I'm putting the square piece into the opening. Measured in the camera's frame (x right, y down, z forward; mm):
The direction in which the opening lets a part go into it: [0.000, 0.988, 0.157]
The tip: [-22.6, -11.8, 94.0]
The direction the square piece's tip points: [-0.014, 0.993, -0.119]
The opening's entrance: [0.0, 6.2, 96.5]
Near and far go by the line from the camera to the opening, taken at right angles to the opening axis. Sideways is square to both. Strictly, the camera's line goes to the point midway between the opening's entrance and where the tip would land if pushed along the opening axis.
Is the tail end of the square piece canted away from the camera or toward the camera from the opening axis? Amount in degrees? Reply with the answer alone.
Away, 16°
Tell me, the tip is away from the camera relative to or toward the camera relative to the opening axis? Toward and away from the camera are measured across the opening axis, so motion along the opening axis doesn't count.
Away
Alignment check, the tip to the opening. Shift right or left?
Right
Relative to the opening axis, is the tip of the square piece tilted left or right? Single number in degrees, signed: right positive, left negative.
-3
